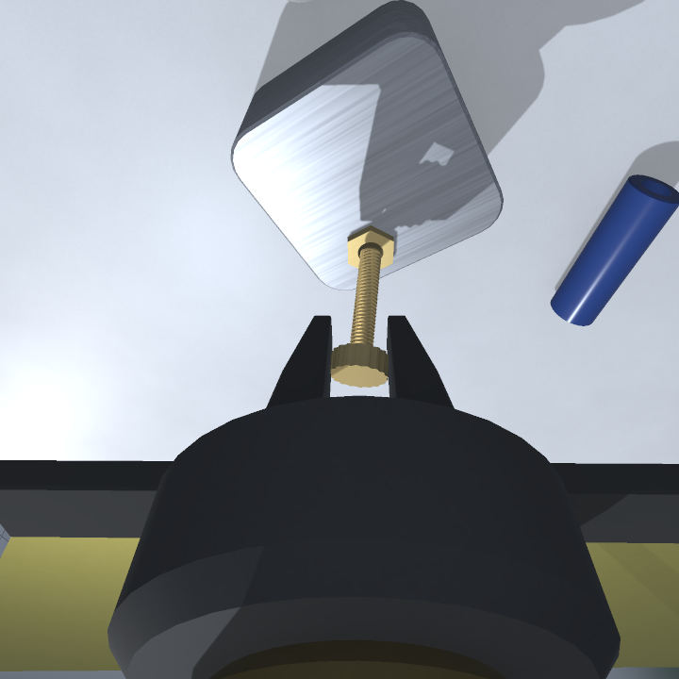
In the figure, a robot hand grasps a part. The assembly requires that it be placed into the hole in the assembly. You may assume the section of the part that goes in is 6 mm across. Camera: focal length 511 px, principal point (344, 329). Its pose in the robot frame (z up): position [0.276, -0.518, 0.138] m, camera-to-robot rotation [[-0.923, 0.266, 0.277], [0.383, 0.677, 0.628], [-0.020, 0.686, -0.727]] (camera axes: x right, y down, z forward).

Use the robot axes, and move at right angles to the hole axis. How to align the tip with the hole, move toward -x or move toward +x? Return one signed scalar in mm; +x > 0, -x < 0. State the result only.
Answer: +0.8

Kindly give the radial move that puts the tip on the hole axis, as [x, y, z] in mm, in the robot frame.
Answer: [0.8, 2.1, 0.0]

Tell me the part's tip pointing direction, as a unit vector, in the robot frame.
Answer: [-0.21, -0.28, -0.94]

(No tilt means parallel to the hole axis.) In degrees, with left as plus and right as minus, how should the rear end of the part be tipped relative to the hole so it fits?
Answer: -6°

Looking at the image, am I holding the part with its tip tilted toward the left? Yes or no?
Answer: No

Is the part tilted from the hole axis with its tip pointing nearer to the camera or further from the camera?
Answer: Nearer

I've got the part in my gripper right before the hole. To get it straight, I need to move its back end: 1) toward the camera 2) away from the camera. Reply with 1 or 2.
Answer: 1

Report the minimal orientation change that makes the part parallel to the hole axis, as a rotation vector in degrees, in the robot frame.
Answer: [16, -12, 0]
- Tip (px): (371, 253)
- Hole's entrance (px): (370, 253)
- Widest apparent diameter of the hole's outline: 25 px
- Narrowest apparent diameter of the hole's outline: 21 px
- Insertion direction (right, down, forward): [0.02, -0.69, 0.73]
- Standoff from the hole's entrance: 3.4 mm
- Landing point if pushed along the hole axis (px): (370, 246)
